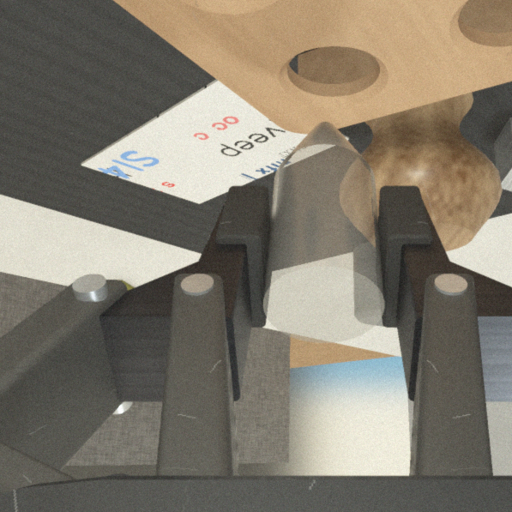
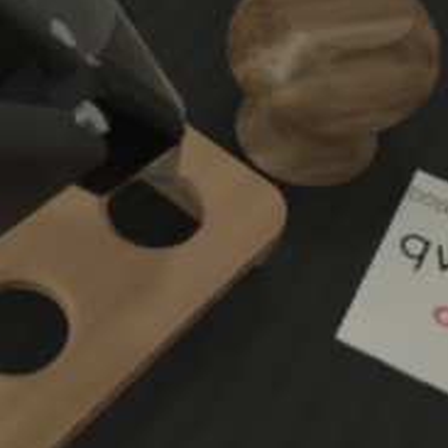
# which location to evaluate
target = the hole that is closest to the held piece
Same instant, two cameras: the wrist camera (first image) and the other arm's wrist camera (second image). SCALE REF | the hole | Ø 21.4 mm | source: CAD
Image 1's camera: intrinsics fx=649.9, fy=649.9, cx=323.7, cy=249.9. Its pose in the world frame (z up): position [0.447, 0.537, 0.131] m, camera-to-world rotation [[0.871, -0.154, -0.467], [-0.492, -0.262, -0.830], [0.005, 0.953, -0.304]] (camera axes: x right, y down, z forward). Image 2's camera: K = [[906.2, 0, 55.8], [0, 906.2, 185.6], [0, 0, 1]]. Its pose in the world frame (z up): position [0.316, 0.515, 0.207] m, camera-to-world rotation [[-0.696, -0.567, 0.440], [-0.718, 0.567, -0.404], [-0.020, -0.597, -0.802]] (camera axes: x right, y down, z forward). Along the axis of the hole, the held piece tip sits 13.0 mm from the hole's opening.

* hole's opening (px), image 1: (333, 79)
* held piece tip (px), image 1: (325, 131)
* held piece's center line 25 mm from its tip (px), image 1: (324, 206)
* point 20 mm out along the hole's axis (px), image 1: (334, 158)
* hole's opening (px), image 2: (156, 201)
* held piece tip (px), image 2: (167, 171)
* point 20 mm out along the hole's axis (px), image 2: (163, 142)
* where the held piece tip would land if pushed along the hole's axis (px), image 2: (162, 208)
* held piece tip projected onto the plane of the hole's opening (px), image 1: (324, 80)

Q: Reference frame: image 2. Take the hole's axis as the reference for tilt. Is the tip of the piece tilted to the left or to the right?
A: The tip is tilted to the right.

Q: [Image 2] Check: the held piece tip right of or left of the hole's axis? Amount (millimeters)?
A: 1.5 mm right

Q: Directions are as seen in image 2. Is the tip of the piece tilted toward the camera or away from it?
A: away

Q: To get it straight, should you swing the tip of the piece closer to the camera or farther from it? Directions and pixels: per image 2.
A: closer

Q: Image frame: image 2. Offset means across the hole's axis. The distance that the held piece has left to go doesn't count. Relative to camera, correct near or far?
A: Far

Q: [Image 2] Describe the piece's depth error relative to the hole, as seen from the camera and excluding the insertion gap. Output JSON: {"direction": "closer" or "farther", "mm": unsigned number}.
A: {"direction": "closer", "mm": 1.5}

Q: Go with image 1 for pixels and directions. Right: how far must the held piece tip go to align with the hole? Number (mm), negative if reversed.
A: +2.0

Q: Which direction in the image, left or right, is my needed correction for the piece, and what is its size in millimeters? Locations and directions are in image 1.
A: Right, 2.0 mm
